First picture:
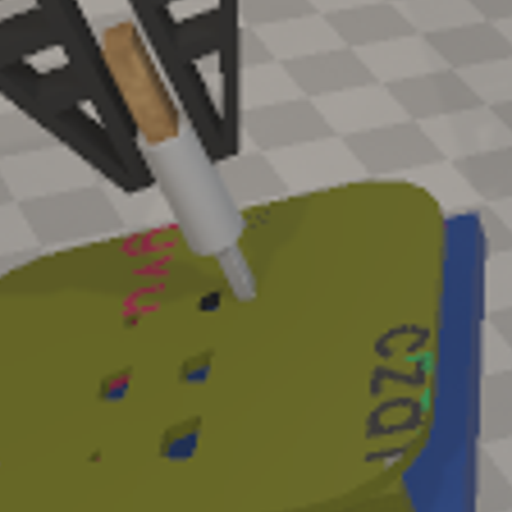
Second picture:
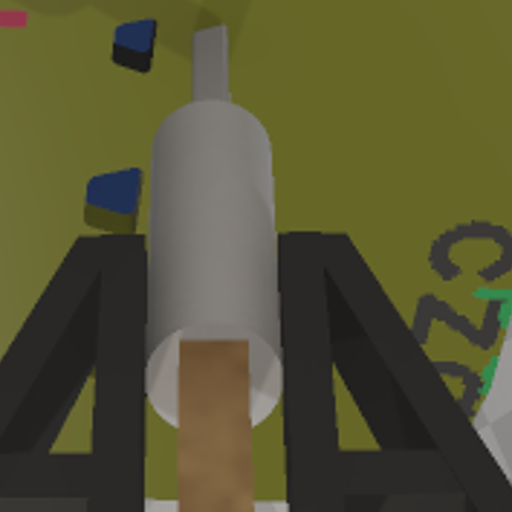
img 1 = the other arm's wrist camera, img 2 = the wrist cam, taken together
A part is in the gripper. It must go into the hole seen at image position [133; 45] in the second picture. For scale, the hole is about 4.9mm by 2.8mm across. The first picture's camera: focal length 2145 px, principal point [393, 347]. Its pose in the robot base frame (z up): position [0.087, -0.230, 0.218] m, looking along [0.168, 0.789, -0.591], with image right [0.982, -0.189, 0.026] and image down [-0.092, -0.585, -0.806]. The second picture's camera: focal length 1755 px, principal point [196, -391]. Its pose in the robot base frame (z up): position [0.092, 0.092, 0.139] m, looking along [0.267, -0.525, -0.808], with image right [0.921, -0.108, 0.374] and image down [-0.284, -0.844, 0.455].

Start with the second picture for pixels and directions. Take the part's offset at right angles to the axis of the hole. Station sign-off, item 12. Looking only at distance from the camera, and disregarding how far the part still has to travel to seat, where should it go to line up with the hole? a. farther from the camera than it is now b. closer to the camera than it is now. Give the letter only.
b
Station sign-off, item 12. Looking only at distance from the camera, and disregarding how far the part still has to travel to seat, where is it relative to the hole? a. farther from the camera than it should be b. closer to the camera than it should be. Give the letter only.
a
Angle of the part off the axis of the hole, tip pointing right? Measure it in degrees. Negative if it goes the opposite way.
4
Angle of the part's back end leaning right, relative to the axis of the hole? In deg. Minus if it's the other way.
-4
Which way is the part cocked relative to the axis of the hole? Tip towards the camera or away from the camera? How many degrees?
towards, 1°
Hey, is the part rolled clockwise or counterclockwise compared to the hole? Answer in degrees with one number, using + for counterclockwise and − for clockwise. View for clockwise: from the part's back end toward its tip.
8
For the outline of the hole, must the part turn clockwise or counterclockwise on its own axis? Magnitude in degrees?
clockwise, 8°
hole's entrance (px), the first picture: [209, 302]
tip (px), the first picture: [246, 291]
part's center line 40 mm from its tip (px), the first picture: [119, 41]
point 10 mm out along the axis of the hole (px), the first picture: [183, 241]
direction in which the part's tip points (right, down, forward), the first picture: [0.35, 0.75, 0.56]
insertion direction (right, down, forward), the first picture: [0.29, 0.78, 0.55]
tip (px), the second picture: [210, 48]
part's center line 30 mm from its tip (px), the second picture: [214, 431]
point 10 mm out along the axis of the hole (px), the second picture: [139, 150]
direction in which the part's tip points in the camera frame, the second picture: [0.00, -0.47, 0.88]
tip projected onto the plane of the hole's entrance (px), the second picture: [209, 45]
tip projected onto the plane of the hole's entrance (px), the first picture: [246, 293]
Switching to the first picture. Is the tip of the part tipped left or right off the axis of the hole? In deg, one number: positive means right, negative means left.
4
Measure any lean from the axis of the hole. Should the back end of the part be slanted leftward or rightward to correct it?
It should be slanted rightward.
